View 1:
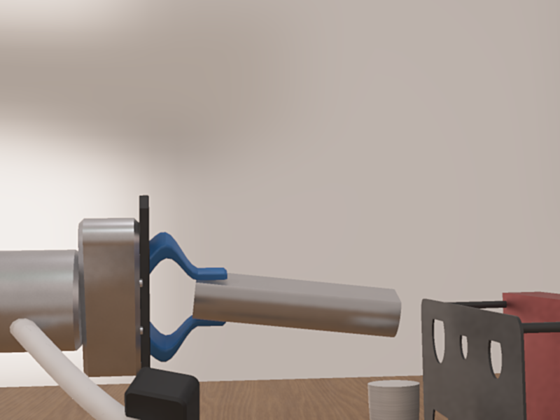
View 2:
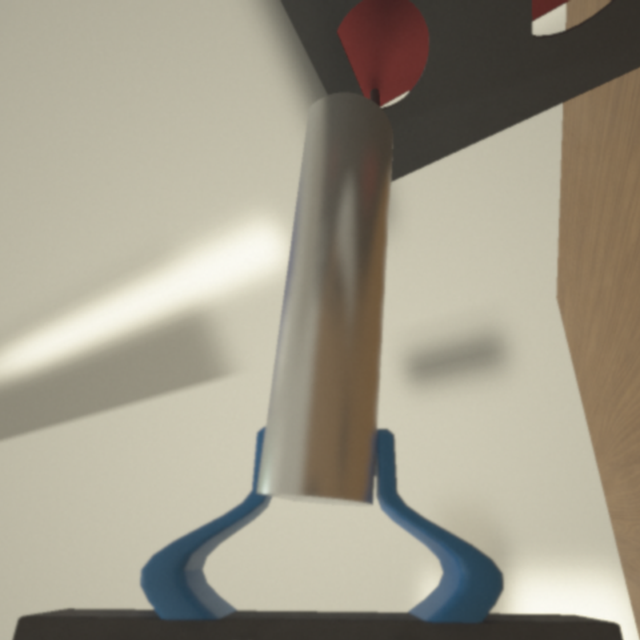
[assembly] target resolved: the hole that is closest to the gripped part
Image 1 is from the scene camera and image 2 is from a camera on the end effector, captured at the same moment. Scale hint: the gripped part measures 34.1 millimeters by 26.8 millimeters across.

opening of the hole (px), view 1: (438, 335)
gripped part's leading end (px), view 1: (395, 310)
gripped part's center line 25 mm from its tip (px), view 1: (356, 306)
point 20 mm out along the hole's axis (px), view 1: (406, 336)
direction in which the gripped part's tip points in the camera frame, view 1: [0.99, 0.10, 0.07]
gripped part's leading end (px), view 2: (345, 142)
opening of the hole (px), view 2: (379, 59)
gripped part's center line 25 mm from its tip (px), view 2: (340, 199)
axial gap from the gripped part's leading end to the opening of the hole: 26 mm
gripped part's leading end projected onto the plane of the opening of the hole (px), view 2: (343, 95)
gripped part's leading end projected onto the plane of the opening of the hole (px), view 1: (435, 309)
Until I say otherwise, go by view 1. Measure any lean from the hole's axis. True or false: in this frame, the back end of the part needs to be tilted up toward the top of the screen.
False
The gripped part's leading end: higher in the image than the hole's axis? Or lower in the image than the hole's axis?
higher
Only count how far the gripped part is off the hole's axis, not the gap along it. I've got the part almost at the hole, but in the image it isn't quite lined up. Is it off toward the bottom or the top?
top
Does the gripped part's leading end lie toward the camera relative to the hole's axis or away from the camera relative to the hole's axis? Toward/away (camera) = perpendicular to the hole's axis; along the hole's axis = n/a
away
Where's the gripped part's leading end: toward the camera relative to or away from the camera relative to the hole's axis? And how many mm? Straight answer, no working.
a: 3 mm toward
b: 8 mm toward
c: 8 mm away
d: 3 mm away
d
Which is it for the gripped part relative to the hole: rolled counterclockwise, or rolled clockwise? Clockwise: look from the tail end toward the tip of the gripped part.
clockwise
